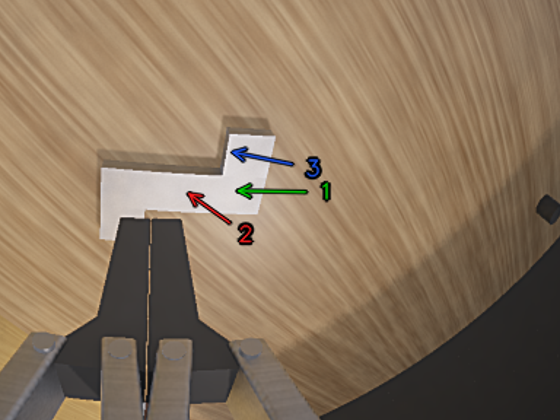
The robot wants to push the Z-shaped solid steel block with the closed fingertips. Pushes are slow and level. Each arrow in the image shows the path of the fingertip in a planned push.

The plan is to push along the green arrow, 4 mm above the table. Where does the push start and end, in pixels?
From (305, 192) to (238, 190)

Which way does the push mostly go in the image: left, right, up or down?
left

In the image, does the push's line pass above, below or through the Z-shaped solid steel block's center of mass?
Through it

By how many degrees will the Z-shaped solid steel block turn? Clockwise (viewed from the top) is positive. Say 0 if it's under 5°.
0
